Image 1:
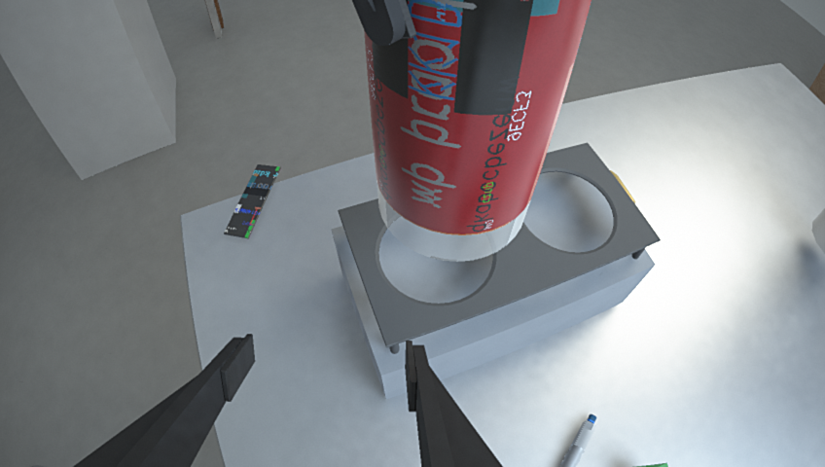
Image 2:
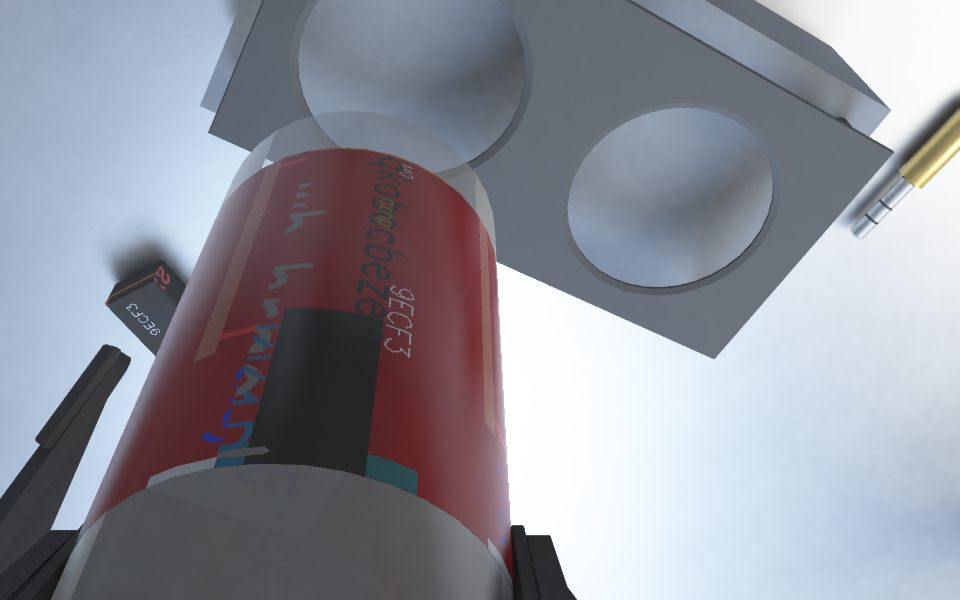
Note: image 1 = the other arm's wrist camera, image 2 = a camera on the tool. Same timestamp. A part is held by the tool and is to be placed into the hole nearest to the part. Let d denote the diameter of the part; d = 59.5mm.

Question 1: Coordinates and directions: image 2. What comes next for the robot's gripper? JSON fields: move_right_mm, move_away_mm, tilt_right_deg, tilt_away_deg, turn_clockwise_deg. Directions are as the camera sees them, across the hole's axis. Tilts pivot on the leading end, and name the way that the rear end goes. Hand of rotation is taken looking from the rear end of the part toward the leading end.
{"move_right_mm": 7.3, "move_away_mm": -13.2, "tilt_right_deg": 0, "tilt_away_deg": 0, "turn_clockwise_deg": 0}
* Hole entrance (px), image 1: (436, 250)
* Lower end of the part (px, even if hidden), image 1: (452, 200)
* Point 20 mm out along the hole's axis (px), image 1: (438, 229)
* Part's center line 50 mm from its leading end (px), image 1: (463, 103)
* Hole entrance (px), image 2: (412, 75)
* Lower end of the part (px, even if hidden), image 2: (361, 231)
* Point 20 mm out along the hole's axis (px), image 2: (409, 105)
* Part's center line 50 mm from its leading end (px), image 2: (336, 374)
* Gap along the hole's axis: 62 mm
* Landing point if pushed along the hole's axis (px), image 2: (379, 116)
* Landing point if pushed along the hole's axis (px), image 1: (442, 274)
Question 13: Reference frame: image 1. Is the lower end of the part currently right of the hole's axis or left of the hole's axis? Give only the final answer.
Right
